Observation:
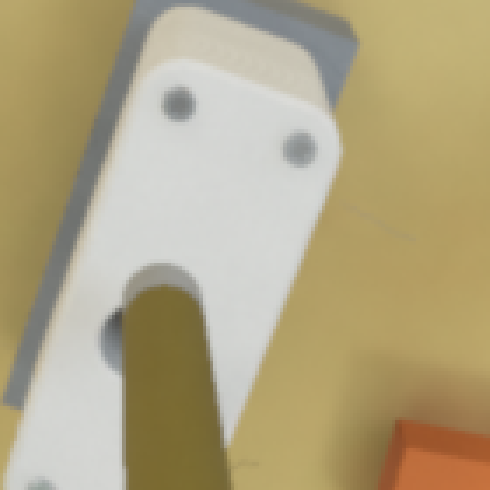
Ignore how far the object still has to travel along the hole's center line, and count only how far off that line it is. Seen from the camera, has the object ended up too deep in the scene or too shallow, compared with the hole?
Too shallow
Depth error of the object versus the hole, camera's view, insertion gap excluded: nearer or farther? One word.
nearer
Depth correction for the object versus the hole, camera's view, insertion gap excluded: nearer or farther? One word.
farther
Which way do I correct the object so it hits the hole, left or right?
left
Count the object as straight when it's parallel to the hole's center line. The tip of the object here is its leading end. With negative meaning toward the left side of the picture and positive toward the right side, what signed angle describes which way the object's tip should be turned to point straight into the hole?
+3°
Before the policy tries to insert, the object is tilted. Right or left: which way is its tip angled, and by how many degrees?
Left, 3 degrees
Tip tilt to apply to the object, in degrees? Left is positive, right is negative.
-3°
